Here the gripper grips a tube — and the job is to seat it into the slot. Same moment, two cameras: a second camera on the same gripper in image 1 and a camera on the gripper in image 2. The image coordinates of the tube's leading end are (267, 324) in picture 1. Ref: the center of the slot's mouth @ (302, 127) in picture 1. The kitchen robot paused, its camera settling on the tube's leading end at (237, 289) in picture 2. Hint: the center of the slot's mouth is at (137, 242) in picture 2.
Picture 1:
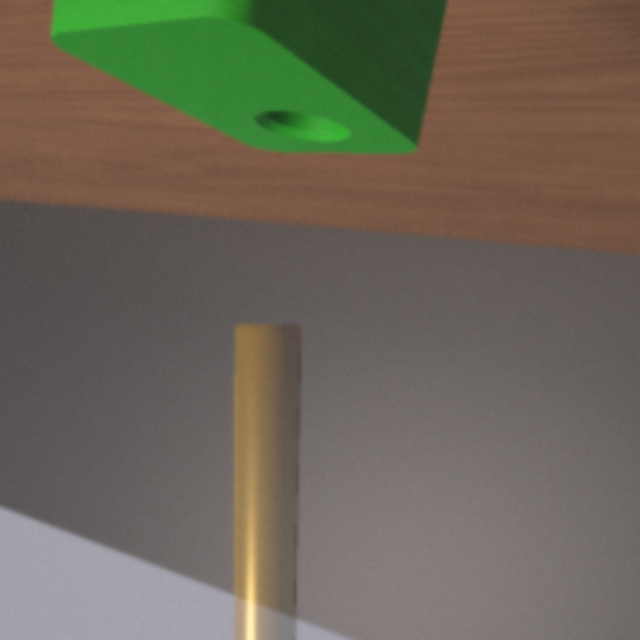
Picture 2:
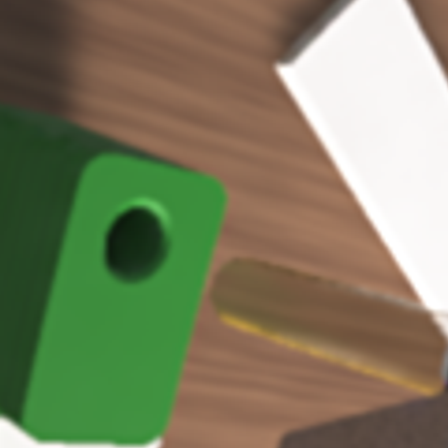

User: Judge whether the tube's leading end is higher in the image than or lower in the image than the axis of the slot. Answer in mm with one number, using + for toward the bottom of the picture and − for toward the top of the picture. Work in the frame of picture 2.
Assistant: 0.0
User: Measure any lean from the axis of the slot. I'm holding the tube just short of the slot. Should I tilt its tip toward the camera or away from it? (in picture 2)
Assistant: Toward the camera.
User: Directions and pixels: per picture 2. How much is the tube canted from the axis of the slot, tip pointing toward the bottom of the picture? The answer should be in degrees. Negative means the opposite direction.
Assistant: 4.3
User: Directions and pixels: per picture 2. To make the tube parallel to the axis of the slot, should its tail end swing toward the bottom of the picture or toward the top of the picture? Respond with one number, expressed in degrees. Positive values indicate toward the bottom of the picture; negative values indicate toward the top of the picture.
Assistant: 4.3
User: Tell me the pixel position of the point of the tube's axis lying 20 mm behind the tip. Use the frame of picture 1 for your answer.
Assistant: (266, 471)
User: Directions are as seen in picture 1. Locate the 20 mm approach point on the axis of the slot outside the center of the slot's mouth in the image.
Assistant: (274, 288)
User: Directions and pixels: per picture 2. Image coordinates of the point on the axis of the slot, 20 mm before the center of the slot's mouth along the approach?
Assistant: (216, 280)
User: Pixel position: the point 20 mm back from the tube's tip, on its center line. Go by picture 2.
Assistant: (323, 316)
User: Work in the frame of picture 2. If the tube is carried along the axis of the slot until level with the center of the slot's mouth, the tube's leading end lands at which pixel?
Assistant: (137, 242)
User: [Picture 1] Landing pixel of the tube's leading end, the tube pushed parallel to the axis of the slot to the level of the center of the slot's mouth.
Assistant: (301, 127)
